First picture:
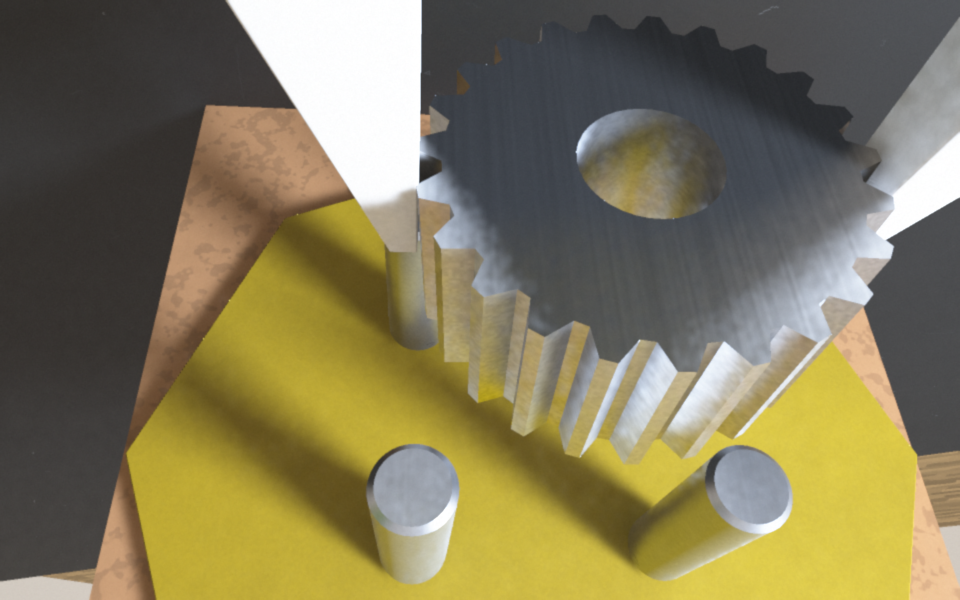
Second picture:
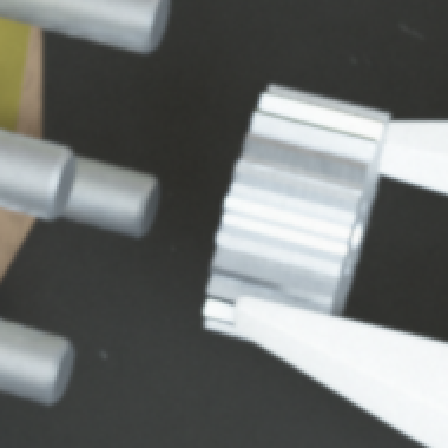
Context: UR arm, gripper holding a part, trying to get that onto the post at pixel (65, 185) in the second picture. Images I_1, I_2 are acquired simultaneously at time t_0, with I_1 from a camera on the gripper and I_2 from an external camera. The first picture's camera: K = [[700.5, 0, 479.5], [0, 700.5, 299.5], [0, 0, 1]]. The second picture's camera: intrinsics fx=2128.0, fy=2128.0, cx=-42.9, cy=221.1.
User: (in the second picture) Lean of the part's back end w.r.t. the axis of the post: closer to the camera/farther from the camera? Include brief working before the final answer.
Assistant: If it were straight, the part would be seen about 80° from end-on
It's seen about 84° from end-on
Its back end leans 84 - 80 = 4° farther from the camera, so its leading end points closer to the camera
=> farther

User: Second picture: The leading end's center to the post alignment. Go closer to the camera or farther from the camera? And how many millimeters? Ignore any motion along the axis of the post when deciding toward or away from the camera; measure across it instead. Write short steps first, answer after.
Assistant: The second picture: leading end at (240, 207), post at (65, 185)
The first picture: leading end at (610, 283), post at (751, 485)
Let g be the gap along the axis, d the offset away from the second picture's camera, and s the offset downward in the second picture
s ≈ -4.6 mm
In the second picture it looks 33.3 mm out along the axis: 0.97 g + 0.26 d = 33.3
In the first picture it looks -29.0 mm across the axis (down is positive): -0.96 d - 0.28 s = -29.0
Solving: g = 25.9 mm, d = 31.6 mm
=> 31.6 mm closer

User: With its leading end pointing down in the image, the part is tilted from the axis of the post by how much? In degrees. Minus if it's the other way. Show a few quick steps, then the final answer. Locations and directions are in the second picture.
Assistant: Leading end at (240, 207)
20 mm back along its center line: (344, 234)
If it were straight, that would be at (343, 234)
The difference has a component of 0.6 px up in the image
At about 5.34 px/mm, that's 0.6 / 5.34 = 0.1 mm
Its back end leans asin(0.1 / 20) = 0° that way
=> 0

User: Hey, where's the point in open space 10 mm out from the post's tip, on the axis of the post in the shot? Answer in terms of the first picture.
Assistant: (782, 466)

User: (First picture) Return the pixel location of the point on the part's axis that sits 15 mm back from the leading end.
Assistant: (635, 207)

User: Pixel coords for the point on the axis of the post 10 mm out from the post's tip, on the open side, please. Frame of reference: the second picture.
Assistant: (117, 199)

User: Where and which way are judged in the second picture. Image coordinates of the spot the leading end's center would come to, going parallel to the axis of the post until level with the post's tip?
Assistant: (112, 173)

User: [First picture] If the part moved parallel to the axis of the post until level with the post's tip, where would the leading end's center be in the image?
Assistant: (571, 368)
